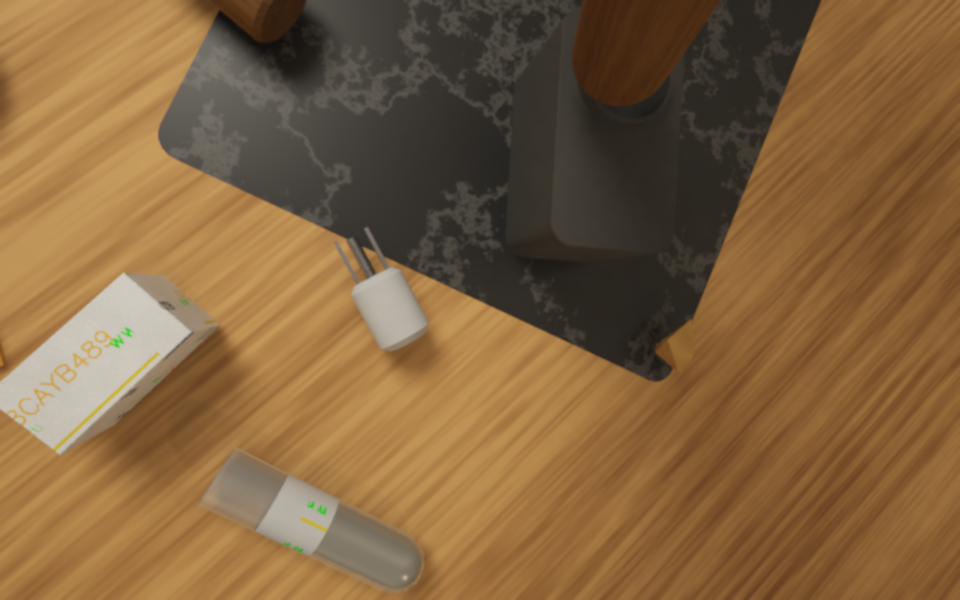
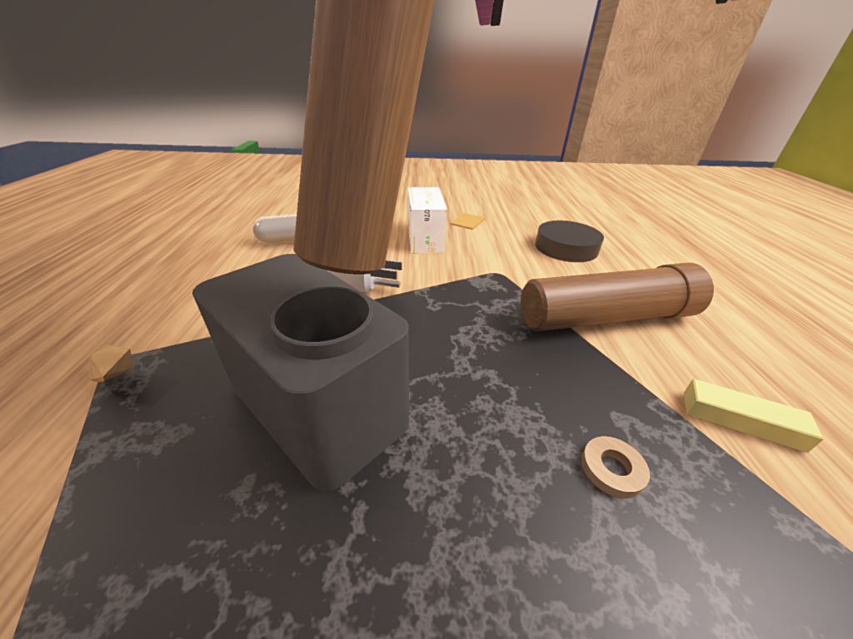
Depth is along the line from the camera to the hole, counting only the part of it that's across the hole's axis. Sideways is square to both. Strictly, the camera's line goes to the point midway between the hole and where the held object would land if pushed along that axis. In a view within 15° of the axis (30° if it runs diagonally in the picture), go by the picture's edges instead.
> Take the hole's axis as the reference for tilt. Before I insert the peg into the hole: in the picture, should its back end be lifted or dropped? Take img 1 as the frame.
Dropped
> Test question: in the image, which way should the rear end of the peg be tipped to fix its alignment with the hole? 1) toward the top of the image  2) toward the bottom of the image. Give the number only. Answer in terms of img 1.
2
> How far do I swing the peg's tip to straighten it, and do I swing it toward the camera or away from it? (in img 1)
15°, toward the camera
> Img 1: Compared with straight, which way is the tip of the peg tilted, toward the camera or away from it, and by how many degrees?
Away from the camera, 15°
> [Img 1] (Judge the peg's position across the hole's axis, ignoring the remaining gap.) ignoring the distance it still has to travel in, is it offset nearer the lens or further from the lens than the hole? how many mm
nearer the lens, 10.8 mm
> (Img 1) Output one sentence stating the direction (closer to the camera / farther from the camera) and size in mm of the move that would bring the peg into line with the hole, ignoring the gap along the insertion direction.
Move it 10.8 mm farther from the camera.
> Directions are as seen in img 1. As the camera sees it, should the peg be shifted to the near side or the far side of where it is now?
the far side
